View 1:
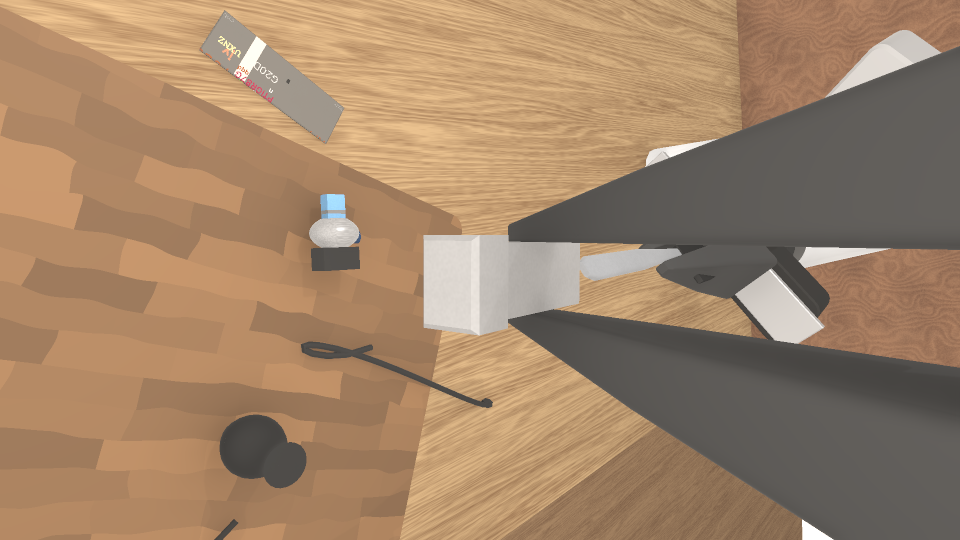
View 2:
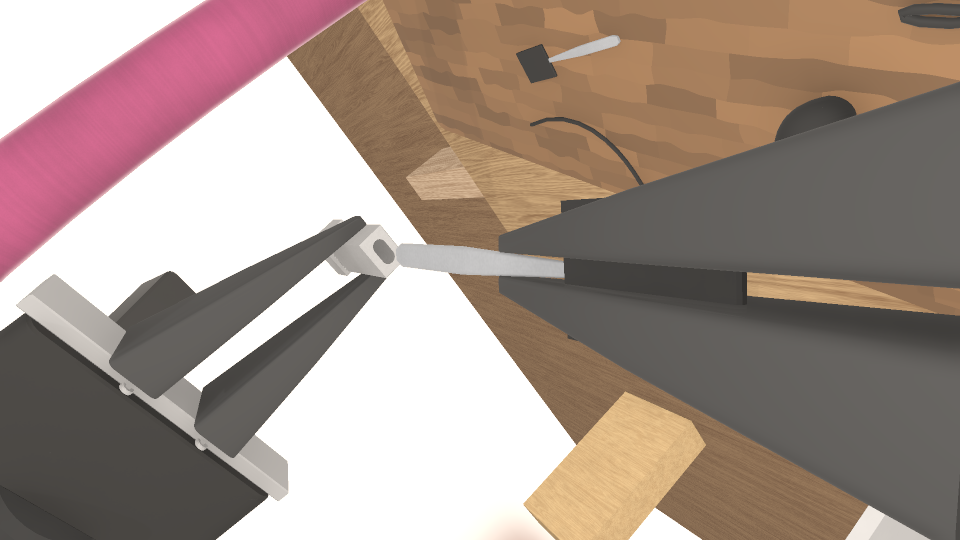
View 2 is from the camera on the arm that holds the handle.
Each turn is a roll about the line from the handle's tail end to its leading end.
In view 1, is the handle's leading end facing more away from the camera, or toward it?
toward
